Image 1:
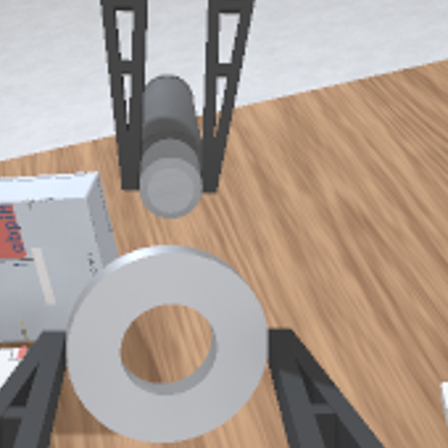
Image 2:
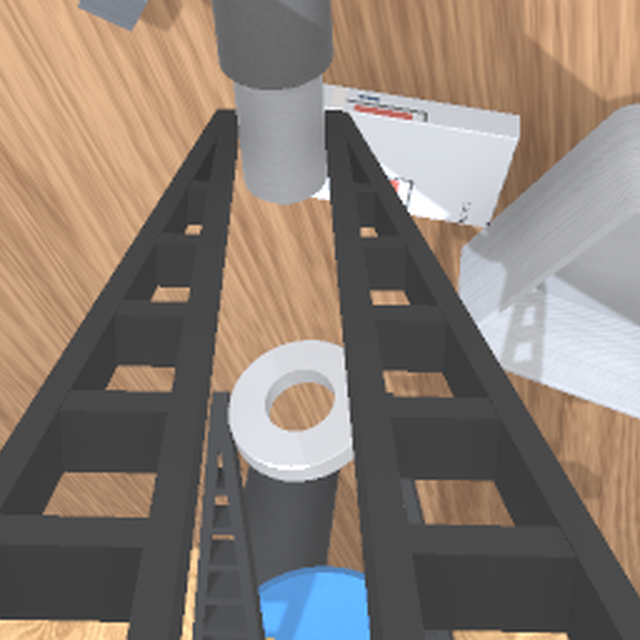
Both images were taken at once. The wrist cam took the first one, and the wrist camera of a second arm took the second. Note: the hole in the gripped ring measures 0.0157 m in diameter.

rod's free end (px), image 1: (170, 190)
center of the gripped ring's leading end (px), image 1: (164, 339)
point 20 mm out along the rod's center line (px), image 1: (171, 213)
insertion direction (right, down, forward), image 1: [0.01, -0.26, 0.96]
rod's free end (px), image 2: (286, 183)
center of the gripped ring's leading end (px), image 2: (299, 399)
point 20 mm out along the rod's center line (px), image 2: (293, 266)
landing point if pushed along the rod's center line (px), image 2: (278, 154)
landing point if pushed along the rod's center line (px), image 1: (163, 224)

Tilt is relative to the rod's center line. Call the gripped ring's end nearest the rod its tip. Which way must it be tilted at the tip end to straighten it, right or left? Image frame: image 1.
right

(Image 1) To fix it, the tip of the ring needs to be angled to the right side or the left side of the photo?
It needs to be angled to the right side.

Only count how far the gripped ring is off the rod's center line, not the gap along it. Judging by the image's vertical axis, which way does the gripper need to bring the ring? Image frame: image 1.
Up

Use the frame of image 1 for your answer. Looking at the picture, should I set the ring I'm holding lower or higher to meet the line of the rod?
higher

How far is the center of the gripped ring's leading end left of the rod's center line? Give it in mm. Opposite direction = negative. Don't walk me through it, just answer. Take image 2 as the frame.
1

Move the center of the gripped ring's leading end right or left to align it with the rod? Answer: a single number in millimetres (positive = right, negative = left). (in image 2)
1
